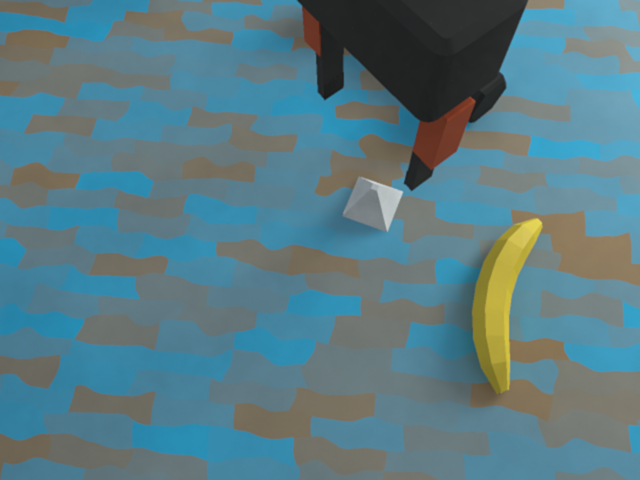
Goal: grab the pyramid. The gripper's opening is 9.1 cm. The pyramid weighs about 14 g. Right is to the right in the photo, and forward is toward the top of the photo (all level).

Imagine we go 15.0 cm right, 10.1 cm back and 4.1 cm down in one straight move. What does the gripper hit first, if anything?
The banana
